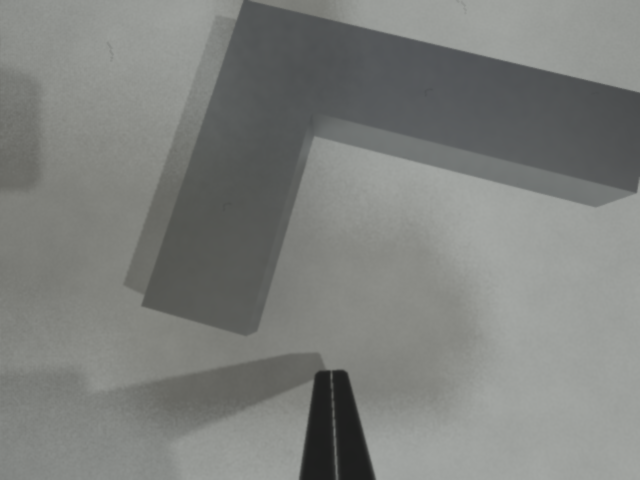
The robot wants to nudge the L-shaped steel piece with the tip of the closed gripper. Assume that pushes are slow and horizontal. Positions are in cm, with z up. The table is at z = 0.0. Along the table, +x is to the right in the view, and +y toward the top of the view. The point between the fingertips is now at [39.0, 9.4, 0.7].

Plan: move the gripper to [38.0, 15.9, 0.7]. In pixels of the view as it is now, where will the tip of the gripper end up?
[294, 133]

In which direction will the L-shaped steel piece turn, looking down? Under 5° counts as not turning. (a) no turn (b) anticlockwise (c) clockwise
c
